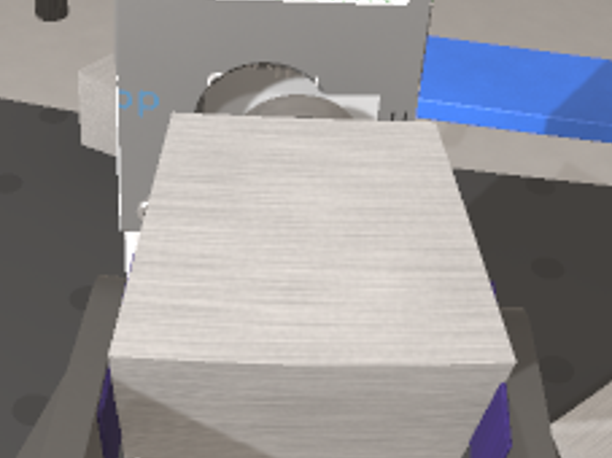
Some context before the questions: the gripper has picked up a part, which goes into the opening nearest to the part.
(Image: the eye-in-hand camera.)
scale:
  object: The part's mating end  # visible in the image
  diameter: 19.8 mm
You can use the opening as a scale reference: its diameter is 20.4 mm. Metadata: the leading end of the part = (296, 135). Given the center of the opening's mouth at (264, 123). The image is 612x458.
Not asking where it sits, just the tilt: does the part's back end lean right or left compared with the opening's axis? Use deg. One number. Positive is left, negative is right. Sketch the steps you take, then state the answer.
Tip at (296, 135)
30 mm back along its center line: (300, 301)
If it were straight, that would be at (308, 263)
The difference has a component of 10.0 px left
At about 7.59 px/mm, that's 10.0 / 7.59 = 1.3 mm
Its back end leans asin(1.3 / 30) = 2° that way, so its tip points right
Answer: +2

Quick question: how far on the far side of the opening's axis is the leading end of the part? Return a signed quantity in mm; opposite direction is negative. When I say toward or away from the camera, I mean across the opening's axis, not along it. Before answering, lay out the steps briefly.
Tip at (296, 135), opening at (264, 123)
Gap along the axis ≈ 3.6 mm
Pushed straight in, it lands at (295, 123)
Its miss has a component of 2.1 px to the far side
Scale that way ≈ 5.26 px/mm
Offset = 2.1 / 5.26 = 0.4 mm
Answer: +0.4

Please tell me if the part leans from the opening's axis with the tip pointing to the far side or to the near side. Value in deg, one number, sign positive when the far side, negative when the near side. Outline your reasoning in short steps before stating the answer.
If it were straight, the part would be seen about 34° from end-on
It's seen about 49° from end-on
Its back end leans 49 - 34 = 15° to the far side, so its tip points to the near side
Answer: -15
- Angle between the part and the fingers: 7°
